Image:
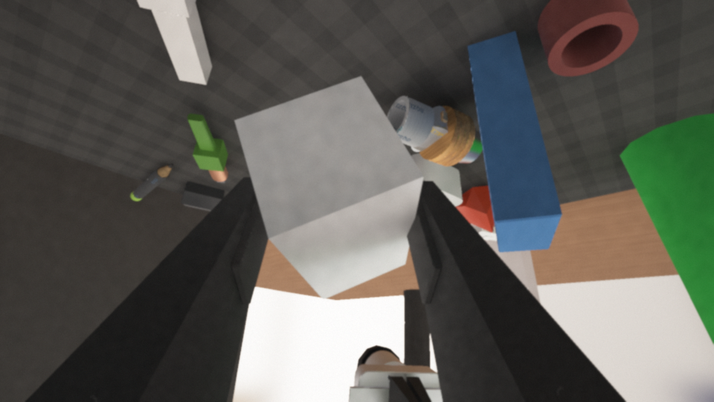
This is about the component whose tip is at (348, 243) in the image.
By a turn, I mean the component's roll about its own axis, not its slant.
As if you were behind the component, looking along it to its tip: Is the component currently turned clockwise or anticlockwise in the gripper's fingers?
Anticlockwise

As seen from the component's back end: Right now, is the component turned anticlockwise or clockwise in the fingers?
Anticlockwise

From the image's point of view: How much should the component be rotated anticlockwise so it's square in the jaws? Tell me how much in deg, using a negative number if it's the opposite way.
-22

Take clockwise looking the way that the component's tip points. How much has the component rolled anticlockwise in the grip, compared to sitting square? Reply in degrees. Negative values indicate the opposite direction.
22

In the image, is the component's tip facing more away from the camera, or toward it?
Away
